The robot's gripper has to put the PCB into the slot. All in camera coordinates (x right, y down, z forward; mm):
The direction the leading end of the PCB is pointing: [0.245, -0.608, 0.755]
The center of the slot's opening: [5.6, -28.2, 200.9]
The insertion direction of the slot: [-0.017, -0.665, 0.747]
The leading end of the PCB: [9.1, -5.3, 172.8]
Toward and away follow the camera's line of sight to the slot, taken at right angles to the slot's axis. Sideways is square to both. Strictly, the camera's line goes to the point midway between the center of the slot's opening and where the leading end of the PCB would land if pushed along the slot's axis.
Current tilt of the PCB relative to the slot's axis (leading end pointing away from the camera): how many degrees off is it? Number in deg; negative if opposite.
4
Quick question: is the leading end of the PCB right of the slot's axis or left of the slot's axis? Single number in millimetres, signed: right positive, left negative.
3
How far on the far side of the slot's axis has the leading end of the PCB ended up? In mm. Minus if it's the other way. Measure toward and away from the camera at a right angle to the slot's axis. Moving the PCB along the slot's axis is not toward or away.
-1
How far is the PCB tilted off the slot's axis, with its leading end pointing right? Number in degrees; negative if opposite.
15
